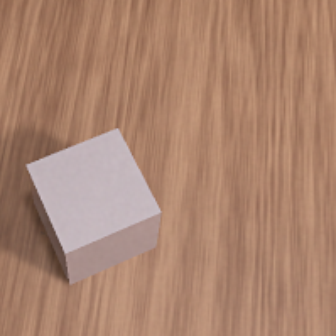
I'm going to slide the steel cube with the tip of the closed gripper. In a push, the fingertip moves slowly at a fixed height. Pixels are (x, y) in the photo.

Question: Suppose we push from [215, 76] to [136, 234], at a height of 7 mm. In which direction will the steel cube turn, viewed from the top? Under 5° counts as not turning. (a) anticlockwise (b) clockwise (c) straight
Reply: b
